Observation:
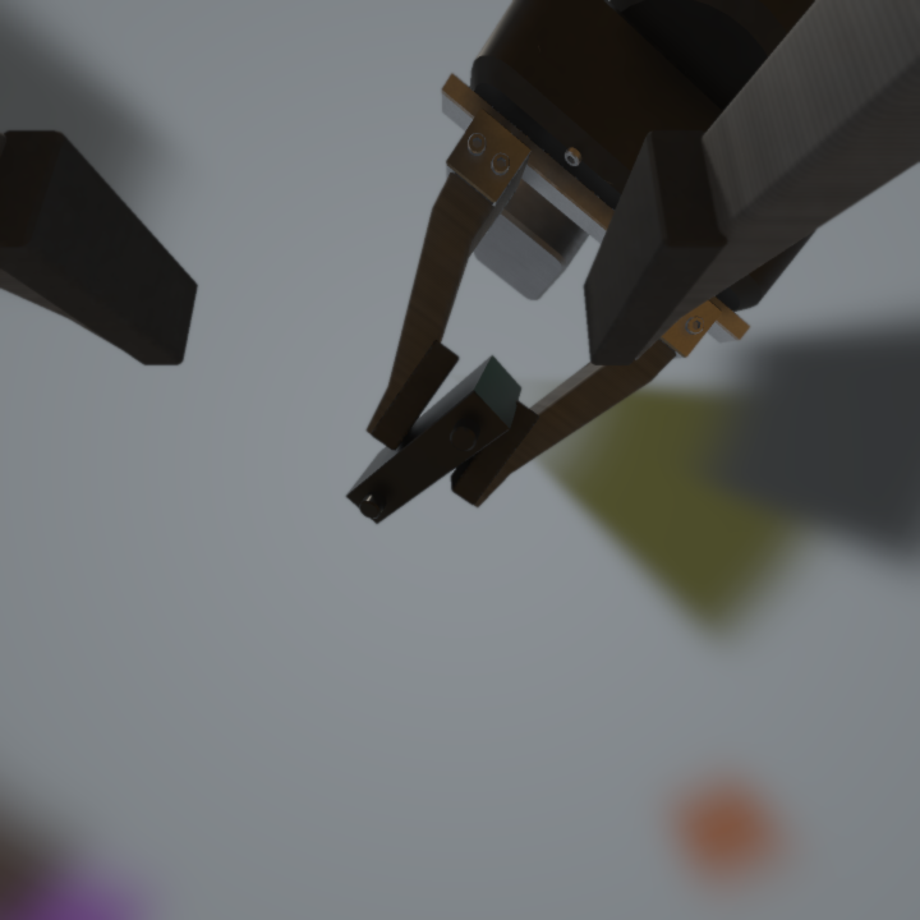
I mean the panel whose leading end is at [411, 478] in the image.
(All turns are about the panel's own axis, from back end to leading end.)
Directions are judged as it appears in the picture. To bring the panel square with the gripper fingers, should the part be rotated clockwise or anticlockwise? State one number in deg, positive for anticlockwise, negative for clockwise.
+11.9

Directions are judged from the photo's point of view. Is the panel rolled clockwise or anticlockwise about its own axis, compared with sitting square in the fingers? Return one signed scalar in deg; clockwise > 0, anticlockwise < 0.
+11.9

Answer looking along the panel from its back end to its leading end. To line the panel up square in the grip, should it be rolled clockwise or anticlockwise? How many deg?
11.9° clockwise

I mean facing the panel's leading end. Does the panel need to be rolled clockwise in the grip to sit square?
no
